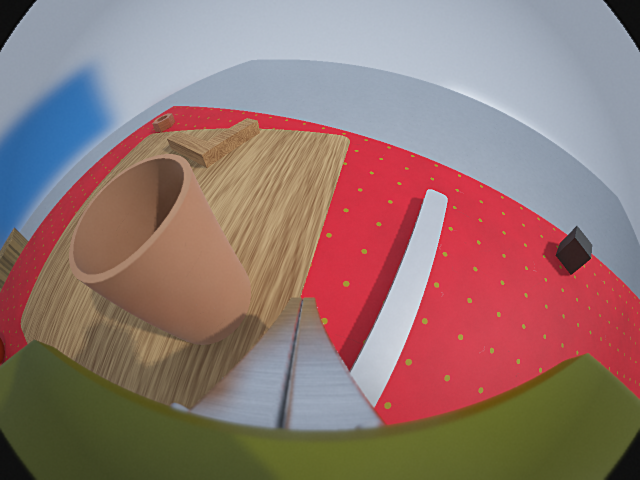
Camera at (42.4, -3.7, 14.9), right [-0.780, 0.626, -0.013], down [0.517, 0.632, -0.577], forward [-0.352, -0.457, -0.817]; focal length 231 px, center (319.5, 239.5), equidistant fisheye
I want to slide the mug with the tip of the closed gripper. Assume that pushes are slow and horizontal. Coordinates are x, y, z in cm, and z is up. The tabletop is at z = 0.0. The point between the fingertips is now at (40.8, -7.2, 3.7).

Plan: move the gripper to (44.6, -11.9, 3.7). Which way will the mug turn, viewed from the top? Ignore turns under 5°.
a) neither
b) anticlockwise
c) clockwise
a
